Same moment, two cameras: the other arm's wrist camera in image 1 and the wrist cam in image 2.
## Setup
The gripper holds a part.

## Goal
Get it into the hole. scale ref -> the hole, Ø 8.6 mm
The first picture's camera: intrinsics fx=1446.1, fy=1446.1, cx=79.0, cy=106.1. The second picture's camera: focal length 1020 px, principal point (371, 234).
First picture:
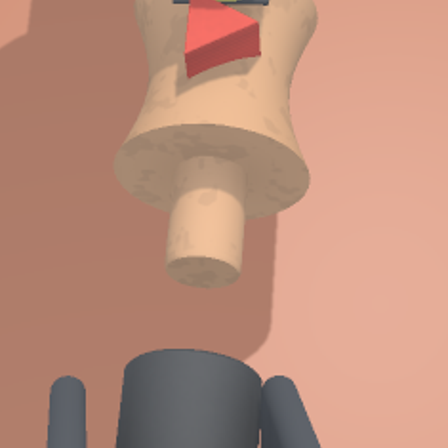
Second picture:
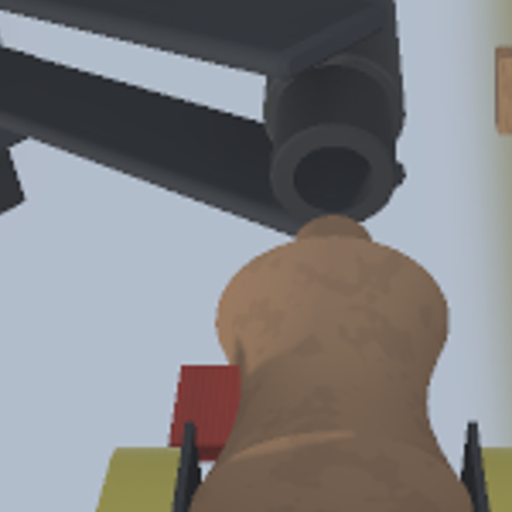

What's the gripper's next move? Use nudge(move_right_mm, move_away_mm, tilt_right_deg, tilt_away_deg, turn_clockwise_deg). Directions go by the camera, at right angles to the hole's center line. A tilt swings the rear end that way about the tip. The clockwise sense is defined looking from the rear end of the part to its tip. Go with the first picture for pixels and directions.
nudge(0.0, 0.0, 0, 0, 0)
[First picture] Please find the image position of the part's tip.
(202, 272)
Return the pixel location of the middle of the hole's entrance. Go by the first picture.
(193, 374)
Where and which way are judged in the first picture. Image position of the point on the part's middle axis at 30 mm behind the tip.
(223, 31)
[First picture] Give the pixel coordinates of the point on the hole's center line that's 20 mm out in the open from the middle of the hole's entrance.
(209, 194)
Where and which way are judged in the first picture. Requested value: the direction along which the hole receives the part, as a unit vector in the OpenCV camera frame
[-0.12, 0.85, -0.52]
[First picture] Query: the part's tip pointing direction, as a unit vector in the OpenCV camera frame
[-0.12, 0.85, -0.52]
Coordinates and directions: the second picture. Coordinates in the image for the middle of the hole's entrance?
(333, 179)
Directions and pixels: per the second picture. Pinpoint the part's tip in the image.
(333, 245)
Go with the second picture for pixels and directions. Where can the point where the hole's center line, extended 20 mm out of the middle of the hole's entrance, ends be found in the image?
(333, 308)
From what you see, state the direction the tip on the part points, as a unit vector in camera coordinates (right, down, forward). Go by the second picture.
[-0.03, -0.63, 0.78]
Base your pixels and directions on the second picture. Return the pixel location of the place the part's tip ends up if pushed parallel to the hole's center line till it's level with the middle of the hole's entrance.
(333, 179)
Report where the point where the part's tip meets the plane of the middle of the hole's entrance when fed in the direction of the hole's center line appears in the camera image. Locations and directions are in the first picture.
(193, 374)
